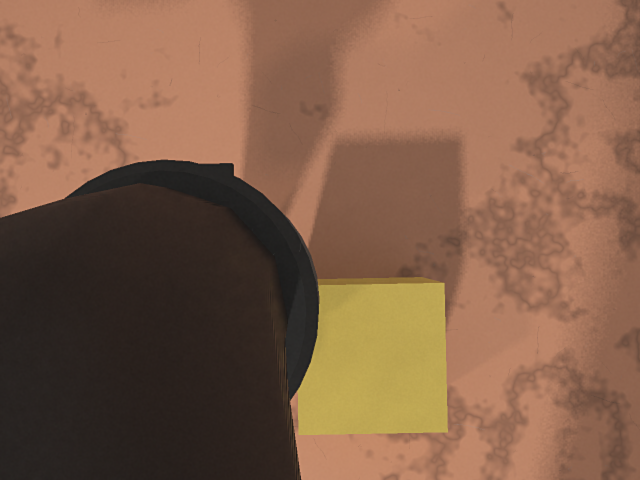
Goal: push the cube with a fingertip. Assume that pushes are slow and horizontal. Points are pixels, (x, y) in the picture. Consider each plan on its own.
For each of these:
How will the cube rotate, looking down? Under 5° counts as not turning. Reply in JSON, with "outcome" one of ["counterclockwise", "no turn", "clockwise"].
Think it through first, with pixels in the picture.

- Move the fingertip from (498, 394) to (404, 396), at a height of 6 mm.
Center of mass: (366, 348)
Looking along the push, its line passes 27 mm left of the center of mass.
Pushing on the left turns it clockwise.
Answer: {"outcome": "clockwise"}

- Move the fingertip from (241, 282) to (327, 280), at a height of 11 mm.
Center of mass: (366, 348)
Looking along the push, its line passes 29 mm left of the center of mass.
Pushing on the left turns it clockwise.
Answer: {"outcome": "clockwise"}
